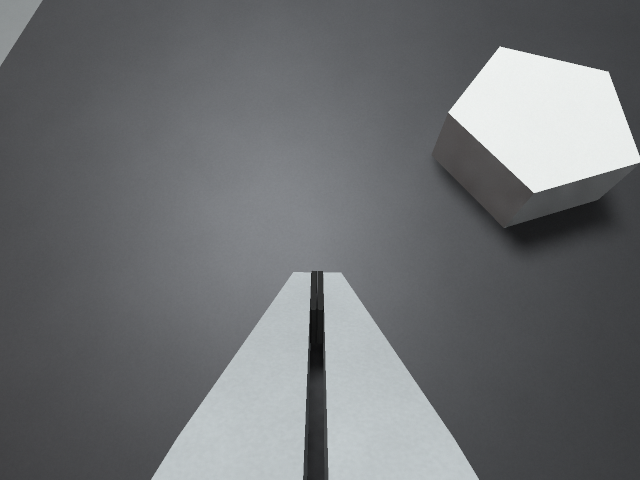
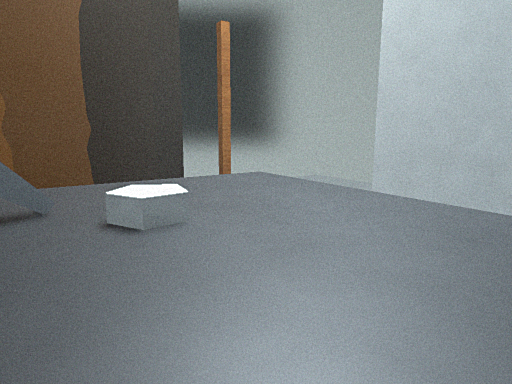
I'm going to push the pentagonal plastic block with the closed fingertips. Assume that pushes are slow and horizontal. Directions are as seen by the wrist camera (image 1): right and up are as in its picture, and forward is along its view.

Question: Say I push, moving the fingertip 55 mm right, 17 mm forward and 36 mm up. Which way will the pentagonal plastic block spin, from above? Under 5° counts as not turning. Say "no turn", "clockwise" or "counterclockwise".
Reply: no turn
